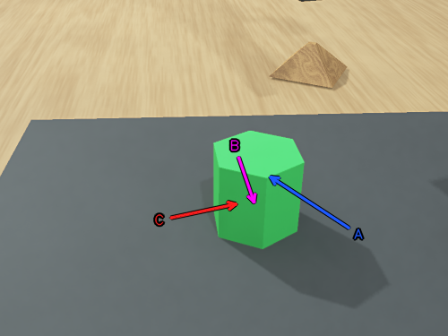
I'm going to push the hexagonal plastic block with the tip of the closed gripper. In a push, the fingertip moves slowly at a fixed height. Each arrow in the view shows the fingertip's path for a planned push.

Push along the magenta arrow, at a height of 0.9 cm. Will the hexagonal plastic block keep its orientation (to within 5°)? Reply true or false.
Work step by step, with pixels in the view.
The push goes from (238, 157) to (254, 202).
In the view, it goes mostly down.
The center of mass is at (256, 187). Projected to the push's height, it's at (255, 207).
The push's line passes through the center of mass.
Pushing down, through the center of mass, slides it with almost no turn.
Answer: true
